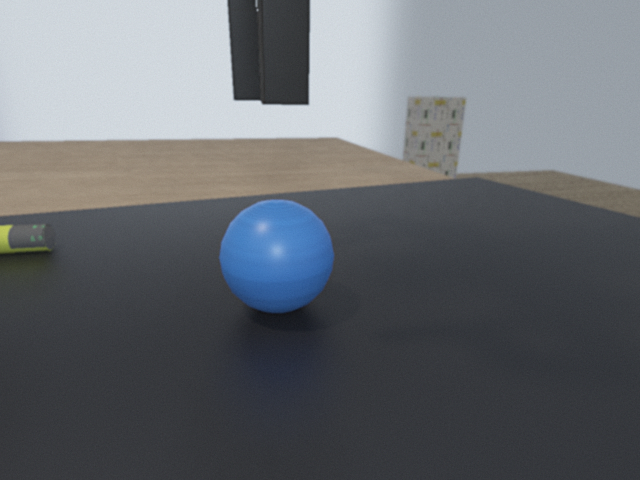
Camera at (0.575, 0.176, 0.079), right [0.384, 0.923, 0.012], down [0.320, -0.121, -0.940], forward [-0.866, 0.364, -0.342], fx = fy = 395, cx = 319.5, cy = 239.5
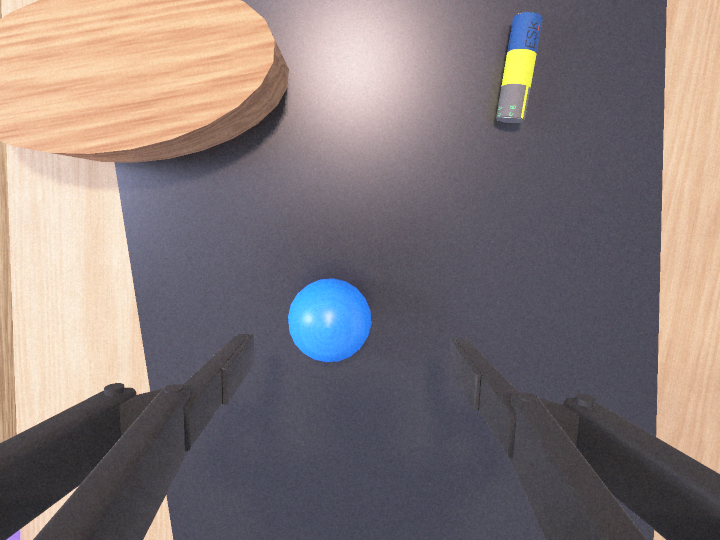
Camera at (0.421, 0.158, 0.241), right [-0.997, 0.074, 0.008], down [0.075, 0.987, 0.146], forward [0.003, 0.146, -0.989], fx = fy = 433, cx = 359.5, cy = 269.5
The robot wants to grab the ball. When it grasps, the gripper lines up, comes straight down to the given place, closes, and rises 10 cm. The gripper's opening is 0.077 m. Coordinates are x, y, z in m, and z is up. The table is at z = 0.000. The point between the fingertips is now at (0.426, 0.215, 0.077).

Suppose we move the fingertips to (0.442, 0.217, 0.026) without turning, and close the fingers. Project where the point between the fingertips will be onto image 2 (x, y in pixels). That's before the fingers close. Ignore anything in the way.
(323, 324)

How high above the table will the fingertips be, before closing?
0.026 m

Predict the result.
It's held firmly, and lifts cleanly.
